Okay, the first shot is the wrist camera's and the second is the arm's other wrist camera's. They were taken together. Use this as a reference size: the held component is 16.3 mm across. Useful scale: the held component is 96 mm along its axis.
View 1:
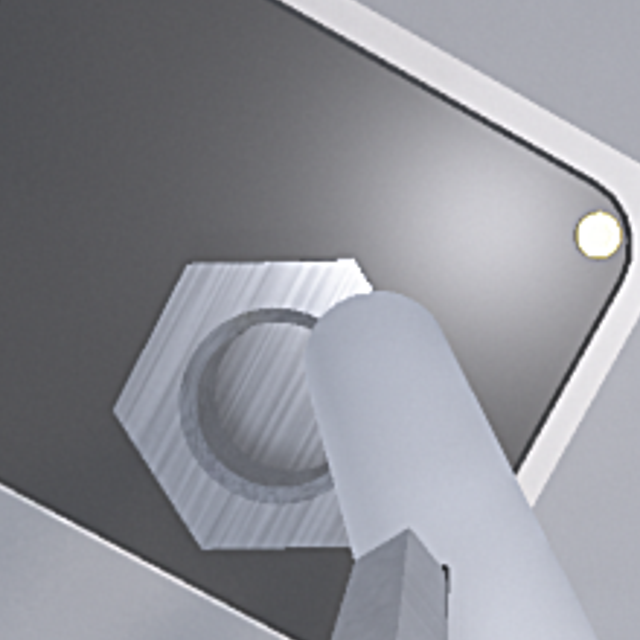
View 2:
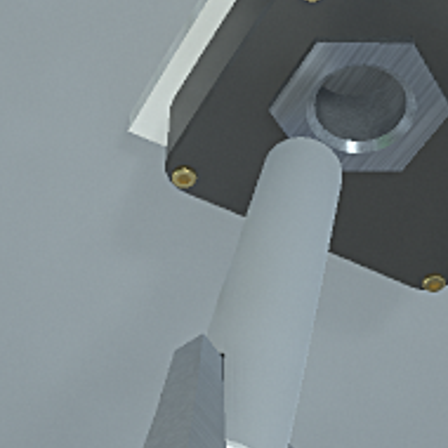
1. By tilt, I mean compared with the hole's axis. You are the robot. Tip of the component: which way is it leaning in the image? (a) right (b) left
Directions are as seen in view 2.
a

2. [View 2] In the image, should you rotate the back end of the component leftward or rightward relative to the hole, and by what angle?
Rightward, 7°
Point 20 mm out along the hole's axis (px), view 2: (369, 168)
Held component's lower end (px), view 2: (302, 173)
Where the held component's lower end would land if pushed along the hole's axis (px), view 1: (382, 354)
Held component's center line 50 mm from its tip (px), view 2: (268, 301)
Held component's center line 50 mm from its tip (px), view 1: (438, 524)
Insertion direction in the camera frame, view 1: [0.00, -0.21, 0.98]
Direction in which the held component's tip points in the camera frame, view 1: [-0.16, -0.42, 0.89]

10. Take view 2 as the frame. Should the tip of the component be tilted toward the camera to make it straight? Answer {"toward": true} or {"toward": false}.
{"toward": true}

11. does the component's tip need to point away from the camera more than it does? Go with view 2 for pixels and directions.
no

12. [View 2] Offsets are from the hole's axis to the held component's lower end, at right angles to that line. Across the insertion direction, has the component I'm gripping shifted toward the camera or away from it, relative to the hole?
It has shifted away from the camera.
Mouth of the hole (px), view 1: (276, 407)
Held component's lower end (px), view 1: (376, 362)
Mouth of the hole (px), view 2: (361, 109)
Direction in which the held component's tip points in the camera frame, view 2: [0.16, -0.61, 0.78]
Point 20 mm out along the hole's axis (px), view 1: (258, 423)
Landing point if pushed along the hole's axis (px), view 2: (300, 132)

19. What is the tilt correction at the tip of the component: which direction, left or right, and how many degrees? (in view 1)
Right, 9°

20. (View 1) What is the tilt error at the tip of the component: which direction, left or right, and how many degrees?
Left, 9°
